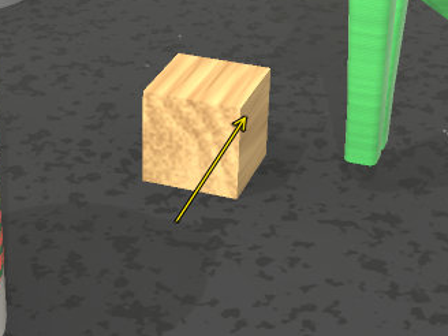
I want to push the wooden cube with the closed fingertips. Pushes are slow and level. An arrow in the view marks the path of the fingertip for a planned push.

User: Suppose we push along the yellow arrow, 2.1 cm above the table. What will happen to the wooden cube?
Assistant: It slides, and turns counterclockwise by about 40° (seen from above).
